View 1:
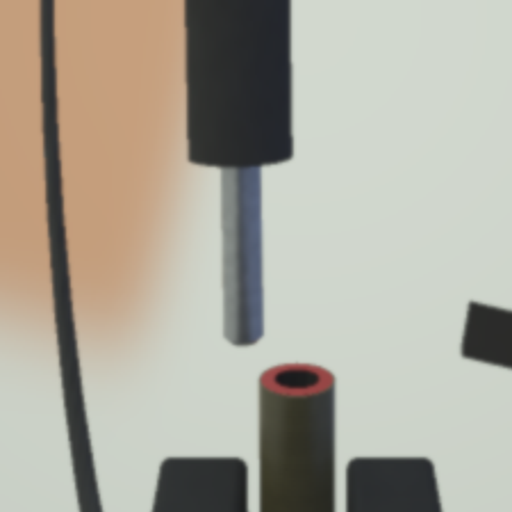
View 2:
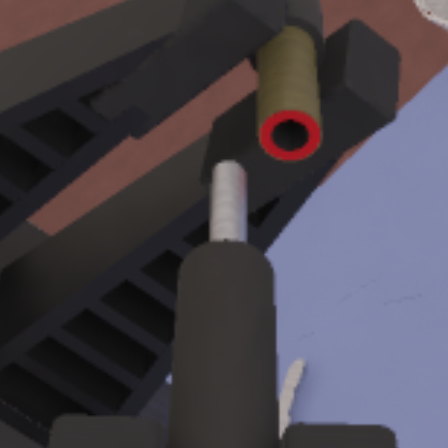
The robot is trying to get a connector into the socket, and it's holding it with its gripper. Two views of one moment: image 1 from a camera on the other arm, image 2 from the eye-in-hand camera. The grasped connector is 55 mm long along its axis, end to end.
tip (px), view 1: (243, 340)
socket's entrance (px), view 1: (297, 379)
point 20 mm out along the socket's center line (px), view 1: (297, 188)
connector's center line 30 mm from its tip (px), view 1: (238, 33)
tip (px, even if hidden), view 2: (228, 171)
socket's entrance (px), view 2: (290, 135)
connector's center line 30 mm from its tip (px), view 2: (224, 365)
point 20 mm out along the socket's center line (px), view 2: (295, 248)
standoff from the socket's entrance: 6.3 mm
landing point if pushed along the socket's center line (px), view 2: (229, 139)
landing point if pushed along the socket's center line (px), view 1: (244, 403)
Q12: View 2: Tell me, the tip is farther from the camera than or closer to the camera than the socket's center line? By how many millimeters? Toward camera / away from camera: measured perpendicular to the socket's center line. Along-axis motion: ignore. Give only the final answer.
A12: farther, 0.5 mm
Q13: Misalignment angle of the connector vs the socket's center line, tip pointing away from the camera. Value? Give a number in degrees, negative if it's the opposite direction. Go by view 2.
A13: 1
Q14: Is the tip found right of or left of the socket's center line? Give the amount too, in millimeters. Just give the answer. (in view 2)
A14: left, 7.5 mm
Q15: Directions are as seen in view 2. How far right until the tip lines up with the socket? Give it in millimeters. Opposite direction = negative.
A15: 7.5
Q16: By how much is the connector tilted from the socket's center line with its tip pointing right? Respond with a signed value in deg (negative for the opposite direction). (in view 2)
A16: 0
